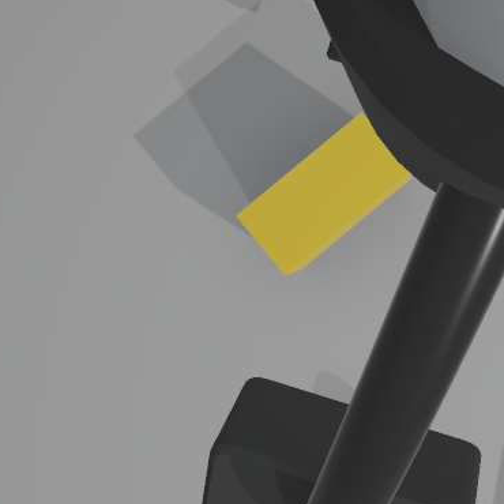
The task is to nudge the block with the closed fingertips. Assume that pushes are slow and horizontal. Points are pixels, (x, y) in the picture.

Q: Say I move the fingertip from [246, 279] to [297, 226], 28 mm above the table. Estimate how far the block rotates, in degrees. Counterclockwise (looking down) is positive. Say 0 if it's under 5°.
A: 0
